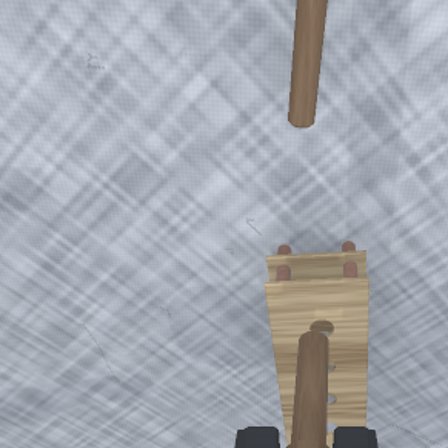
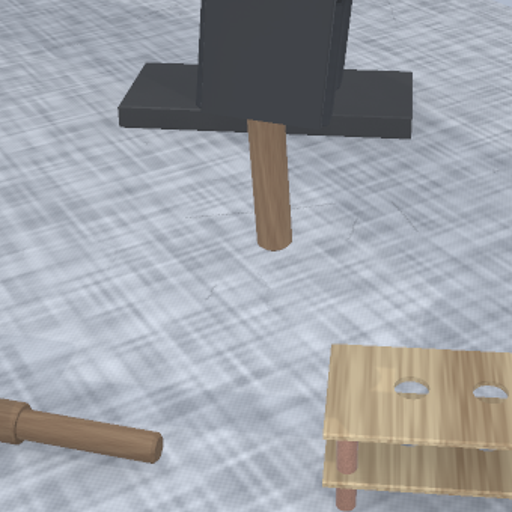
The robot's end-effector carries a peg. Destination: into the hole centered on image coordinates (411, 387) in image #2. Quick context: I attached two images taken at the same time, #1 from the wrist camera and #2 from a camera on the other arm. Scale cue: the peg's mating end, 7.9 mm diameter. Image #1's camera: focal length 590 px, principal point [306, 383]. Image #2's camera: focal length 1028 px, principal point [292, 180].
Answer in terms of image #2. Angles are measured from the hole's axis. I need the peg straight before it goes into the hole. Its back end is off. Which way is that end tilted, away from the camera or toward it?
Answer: Toward the camera.

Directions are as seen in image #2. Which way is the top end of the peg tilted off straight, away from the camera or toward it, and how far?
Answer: Toward the camera, 2.2 degrees

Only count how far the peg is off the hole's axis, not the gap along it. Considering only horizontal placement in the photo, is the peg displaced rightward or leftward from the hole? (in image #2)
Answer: It's displaced leftward.

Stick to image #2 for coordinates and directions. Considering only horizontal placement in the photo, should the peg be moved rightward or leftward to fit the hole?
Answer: It should be moved rightward.
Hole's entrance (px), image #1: [321, 328]
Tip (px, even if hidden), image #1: [313, 340]
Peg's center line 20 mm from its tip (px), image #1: [311, 395]
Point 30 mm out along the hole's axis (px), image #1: [323, 393]
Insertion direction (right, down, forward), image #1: [0.00, -0.74, 0.68]
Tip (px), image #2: [275, 243]
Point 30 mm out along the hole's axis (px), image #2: [418, 283]
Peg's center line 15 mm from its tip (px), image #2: [270, 185]
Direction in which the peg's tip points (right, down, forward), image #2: [0.05, 0.86, 0.50]
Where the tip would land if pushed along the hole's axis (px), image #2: [277, 384]
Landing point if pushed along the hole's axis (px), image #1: [312, 251]

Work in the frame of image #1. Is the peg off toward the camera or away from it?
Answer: toward

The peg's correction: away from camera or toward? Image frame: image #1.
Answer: Away from the camera.
